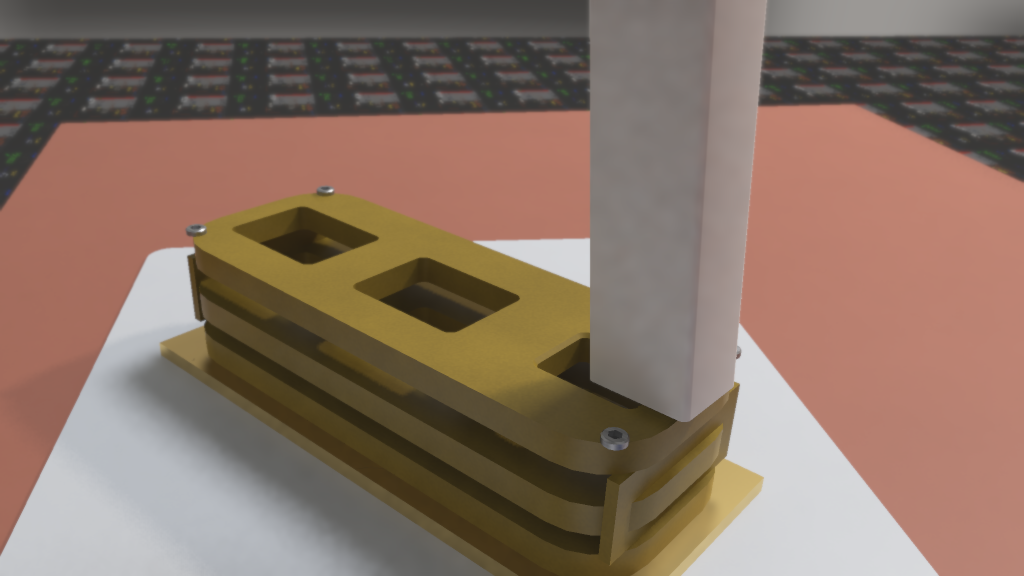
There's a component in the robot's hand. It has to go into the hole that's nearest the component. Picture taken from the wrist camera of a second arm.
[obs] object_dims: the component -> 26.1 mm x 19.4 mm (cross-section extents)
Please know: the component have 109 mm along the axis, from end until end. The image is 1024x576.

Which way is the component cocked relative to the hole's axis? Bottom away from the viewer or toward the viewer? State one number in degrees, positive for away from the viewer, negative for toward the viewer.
+1

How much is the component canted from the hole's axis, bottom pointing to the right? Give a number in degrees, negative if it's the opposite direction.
+5

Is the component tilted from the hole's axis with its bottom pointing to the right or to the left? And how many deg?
right, 5°

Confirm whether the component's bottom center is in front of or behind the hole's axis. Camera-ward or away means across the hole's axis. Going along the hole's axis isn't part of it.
in front

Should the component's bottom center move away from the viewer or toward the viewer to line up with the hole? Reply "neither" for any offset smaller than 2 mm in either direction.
away

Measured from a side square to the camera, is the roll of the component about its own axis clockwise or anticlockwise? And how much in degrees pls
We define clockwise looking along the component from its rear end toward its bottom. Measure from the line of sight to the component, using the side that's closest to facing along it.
clockwise, 34°

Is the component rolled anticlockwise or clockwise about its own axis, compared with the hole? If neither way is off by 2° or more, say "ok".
clockwise

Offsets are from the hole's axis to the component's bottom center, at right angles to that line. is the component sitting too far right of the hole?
yes

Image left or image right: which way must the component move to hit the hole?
Image left

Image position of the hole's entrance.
[606, 367]

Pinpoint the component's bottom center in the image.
[660, 381]

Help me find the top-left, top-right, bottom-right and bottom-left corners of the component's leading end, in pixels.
[586, 378], [639, 344], [737, 384], [685, 424]

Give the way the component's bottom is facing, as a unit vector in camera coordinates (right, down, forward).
[0.04, 0.89, 0.45]

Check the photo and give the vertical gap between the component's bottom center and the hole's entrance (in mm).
2.4 mm

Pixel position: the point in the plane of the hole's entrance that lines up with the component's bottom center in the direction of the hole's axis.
[659, 390]

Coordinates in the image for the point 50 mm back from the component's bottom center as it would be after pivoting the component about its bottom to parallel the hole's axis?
[691, 163]
